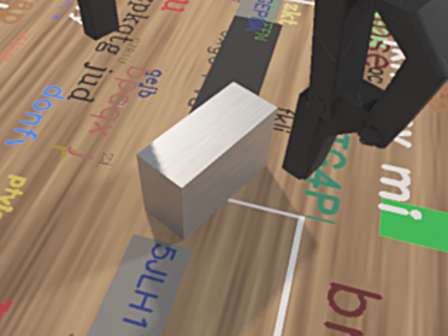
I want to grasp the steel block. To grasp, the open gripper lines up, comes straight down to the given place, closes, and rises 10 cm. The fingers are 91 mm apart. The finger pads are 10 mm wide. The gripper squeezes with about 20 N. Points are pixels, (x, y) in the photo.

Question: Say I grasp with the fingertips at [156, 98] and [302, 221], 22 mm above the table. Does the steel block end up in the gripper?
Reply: Yes.
